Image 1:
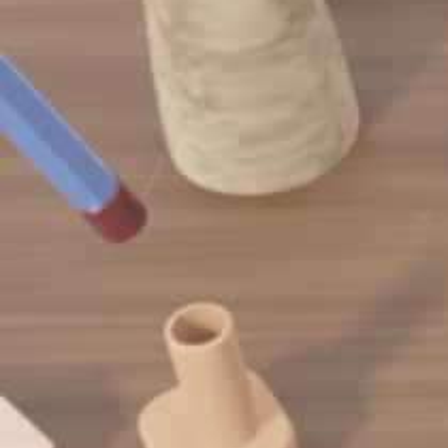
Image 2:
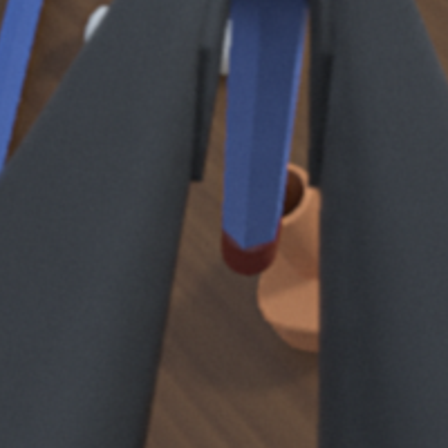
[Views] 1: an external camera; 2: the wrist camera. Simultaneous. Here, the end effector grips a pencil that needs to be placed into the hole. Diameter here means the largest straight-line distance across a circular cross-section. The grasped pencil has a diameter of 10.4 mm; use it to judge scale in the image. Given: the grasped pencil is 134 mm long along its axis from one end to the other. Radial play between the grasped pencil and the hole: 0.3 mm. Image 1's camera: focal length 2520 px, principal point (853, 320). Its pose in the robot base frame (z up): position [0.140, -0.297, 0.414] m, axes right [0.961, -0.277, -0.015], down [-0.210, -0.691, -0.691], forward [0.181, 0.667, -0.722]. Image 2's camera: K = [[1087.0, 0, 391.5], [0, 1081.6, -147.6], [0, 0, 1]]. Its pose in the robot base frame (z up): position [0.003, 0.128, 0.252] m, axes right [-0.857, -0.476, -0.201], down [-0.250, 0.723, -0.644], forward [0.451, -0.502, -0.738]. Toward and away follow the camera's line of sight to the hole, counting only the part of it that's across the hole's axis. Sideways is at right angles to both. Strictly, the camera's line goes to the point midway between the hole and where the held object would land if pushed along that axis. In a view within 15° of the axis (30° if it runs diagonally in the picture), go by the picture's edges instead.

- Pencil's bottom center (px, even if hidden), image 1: (125, 223)
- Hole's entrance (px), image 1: (198, 326)
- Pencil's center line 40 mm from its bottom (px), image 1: (21, 113)
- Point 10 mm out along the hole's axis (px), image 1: (188, 291)
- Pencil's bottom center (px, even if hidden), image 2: (249, 249)
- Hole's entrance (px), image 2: (278, 193)
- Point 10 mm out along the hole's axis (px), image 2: (264, 172)
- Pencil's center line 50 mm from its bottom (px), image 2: (260, 120)
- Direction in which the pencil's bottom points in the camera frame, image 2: [-0.13, 0.65, 0.74]
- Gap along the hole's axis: 17 mm
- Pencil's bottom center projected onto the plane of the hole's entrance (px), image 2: (275, 282)
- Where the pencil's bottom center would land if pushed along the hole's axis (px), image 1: (144, 283)

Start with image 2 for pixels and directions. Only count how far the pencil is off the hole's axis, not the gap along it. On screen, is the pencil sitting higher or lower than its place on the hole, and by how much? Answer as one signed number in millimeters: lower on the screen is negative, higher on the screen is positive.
-18 mm

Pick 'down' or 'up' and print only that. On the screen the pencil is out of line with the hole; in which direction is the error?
down

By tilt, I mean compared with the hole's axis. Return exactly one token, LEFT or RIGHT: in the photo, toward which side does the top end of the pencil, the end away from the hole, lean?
RIGHT

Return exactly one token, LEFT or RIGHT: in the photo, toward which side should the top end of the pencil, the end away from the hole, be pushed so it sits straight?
LEFT
